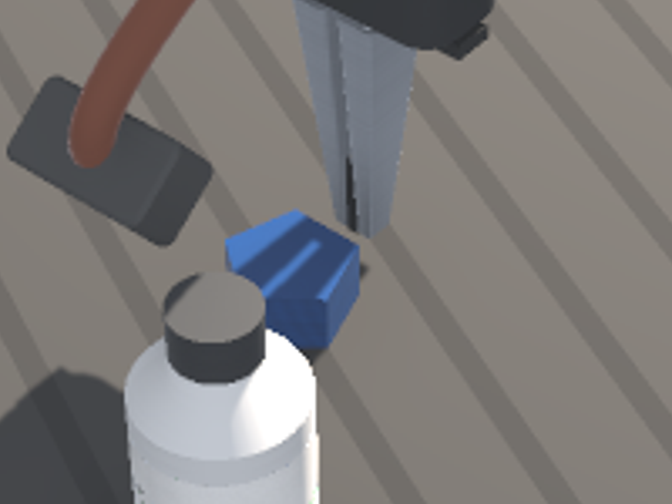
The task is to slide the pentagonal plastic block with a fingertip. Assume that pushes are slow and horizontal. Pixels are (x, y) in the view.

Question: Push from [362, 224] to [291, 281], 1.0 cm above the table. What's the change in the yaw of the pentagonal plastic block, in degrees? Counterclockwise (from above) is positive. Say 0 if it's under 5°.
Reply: 0

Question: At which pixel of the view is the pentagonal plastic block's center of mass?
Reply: [290, 282]

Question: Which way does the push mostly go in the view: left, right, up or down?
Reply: left
